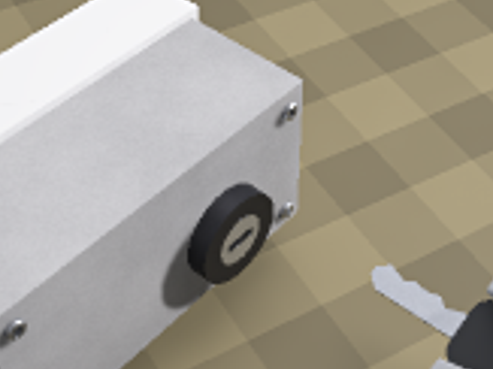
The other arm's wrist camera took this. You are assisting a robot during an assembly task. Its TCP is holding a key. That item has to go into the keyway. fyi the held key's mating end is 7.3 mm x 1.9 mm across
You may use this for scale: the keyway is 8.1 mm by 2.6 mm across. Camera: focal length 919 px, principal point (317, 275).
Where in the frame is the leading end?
(374, 271)

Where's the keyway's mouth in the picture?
(240, 239)

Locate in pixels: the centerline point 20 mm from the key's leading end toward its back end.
(443, 315)

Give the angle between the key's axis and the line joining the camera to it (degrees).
72

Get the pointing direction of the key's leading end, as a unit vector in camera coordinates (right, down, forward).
[-0.78, -0.51, 0.36]

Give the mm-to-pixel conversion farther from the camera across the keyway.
1.9

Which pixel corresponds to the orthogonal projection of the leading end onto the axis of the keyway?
(331, 299)

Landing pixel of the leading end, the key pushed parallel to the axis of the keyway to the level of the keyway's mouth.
(287, 215)

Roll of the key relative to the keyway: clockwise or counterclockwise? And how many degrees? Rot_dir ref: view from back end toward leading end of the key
Hard to tell from this view: somewhere between 11° clockwise and 36° counterclockwise. I'd look again from closer, or from another side.

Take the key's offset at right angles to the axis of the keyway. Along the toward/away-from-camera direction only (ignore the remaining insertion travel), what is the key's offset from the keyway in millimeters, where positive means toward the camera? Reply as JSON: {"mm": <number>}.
{"mm": -14.8}

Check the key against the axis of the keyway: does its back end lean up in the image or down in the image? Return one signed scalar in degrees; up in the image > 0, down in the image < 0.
0

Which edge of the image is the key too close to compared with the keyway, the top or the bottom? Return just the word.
top

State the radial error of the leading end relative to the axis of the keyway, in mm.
18.4
